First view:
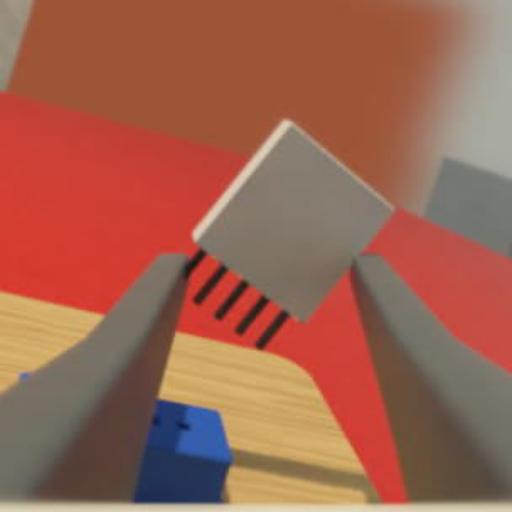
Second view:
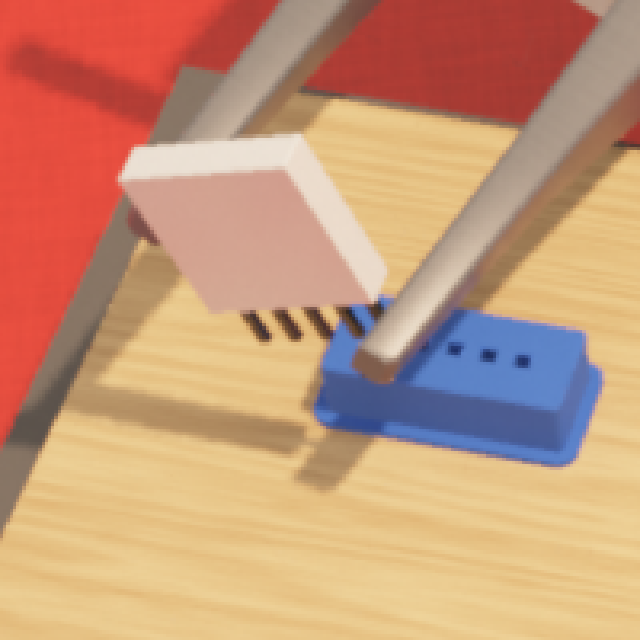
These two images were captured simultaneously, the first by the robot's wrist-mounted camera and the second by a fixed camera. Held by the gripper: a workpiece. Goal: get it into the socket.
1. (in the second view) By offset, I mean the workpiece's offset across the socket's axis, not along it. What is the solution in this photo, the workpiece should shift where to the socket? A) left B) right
B

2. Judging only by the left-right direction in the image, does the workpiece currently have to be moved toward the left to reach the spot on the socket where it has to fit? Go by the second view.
No

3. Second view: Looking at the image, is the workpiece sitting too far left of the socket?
Yes

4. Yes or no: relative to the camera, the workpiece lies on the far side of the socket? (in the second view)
No

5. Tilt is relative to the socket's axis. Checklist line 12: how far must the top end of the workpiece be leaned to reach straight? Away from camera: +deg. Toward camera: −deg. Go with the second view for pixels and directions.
-8.6°

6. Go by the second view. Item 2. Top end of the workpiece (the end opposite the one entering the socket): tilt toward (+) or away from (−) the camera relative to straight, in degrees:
-8.6°

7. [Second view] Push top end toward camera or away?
toward

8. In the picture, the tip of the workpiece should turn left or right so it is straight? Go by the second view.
left

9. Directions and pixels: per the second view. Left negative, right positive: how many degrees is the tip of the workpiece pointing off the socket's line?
19.3°

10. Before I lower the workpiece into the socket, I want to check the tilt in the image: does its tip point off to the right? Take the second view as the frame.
Yes

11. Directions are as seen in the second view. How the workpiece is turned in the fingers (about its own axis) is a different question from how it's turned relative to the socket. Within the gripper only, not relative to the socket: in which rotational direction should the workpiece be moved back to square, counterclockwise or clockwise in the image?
Clockwise

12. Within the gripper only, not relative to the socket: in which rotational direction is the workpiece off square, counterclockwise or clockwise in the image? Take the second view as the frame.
Counterclockwise
